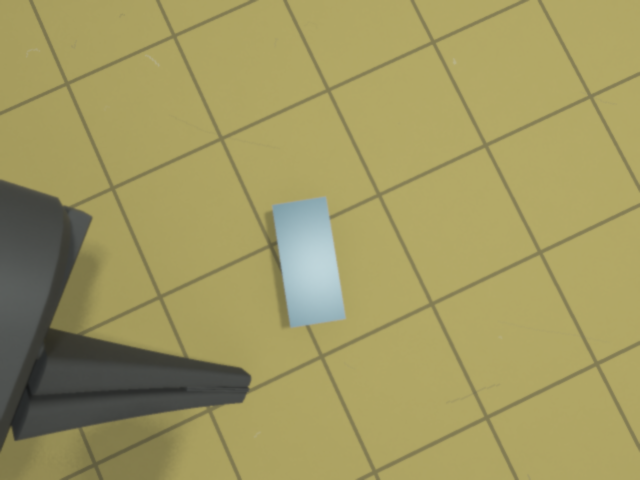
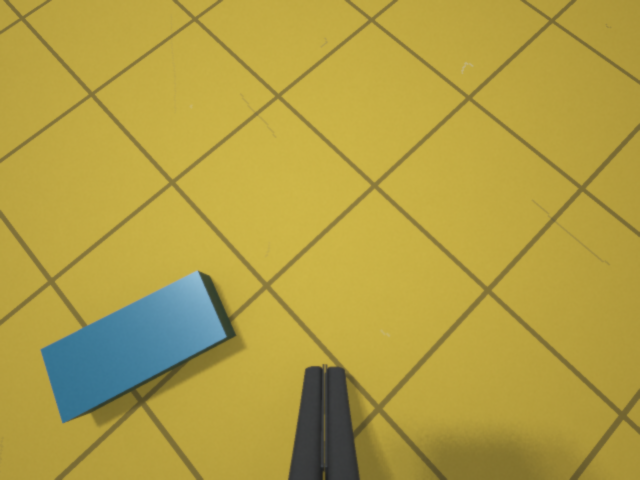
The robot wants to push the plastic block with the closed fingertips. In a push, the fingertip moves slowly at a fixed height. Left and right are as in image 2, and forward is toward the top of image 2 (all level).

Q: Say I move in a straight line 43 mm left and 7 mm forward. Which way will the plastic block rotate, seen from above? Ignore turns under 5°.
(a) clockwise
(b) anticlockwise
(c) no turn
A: b

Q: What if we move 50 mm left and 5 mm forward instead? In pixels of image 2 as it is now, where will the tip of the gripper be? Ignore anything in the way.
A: [166, 359]
